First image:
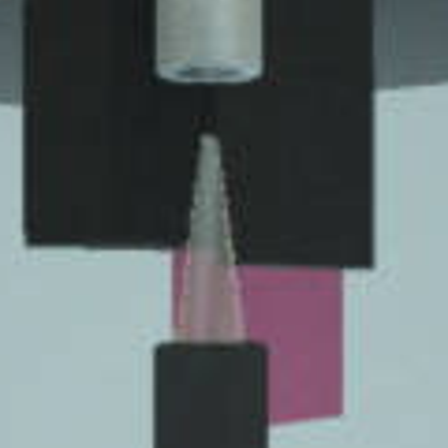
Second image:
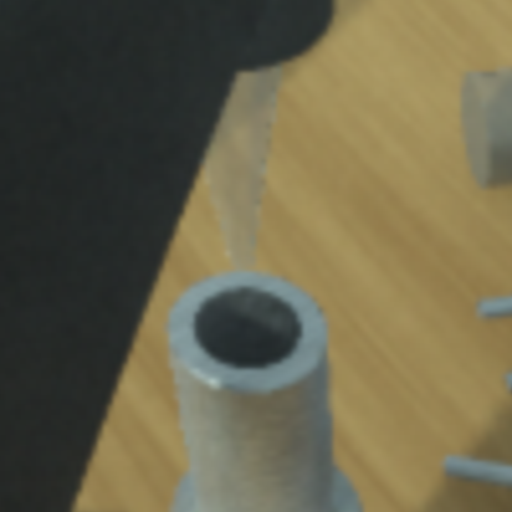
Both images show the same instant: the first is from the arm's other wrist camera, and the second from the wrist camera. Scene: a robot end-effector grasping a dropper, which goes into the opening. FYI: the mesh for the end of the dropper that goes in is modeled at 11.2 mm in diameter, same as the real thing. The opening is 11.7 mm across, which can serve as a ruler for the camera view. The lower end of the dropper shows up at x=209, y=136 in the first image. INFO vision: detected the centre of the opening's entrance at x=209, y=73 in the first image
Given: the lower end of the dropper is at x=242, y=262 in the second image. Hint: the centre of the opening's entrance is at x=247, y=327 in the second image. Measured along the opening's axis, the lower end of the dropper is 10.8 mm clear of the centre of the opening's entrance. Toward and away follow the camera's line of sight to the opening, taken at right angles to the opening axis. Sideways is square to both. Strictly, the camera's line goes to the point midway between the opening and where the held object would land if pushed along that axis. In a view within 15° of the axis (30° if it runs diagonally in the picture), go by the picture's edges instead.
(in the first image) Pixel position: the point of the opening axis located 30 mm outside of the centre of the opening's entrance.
x=210, y=250
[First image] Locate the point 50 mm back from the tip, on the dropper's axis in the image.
x=210, y=435
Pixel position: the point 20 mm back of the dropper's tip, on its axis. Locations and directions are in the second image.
x=232, y=124
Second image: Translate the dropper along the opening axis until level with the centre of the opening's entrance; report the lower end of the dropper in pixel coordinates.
x=247, y=327
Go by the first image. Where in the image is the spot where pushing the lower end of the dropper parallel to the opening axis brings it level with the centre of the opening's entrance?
x=209, y=73
